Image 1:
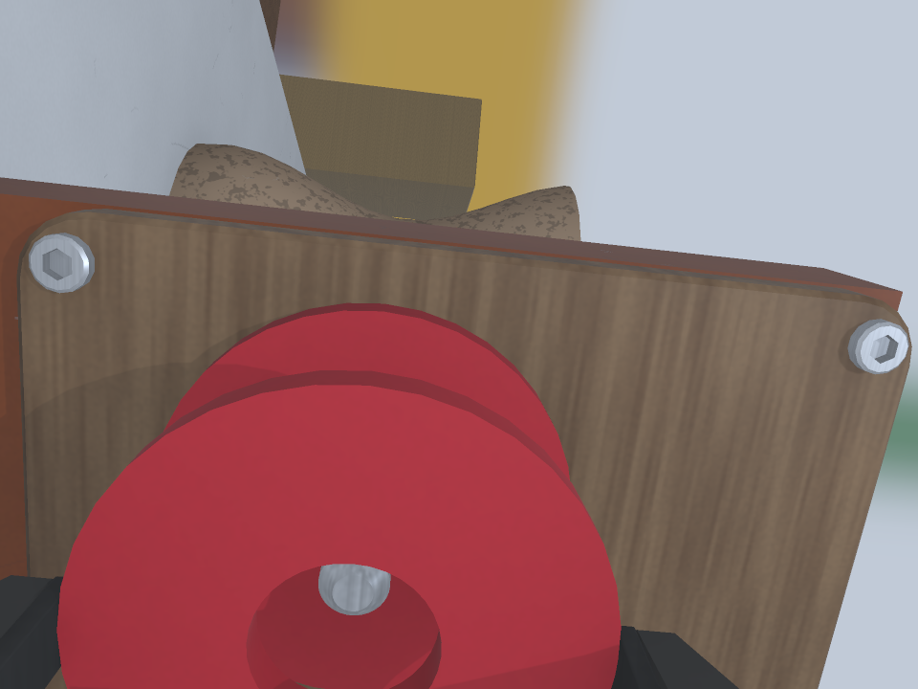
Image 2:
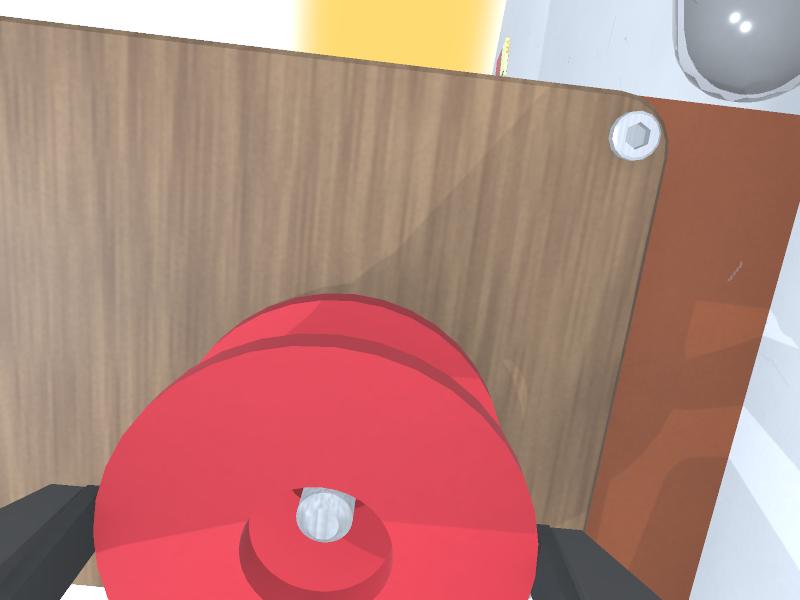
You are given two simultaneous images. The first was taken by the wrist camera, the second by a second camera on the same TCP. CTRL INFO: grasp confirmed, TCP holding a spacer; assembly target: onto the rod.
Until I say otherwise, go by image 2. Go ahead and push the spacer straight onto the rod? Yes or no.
Yes. It's lined up and straight, so guide it straight on.
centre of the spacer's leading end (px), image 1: (348, 619)
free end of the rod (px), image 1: (352, 593)
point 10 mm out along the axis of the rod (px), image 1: (342, 667)
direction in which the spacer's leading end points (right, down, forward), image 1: [-0.04, -0.25, 0.97]
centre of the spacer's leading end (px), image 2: (321, 530)
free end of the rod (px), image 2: (322, 525)
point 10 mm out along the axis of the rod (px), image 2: (309, 587)
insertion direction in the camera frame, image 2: [0.00, -0.25, 0.97]
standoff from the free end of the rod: 2.4 mm
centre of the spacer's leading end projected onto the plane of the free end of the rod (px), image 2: (324, 517)
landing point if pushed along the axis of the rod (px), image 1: (351, 603)
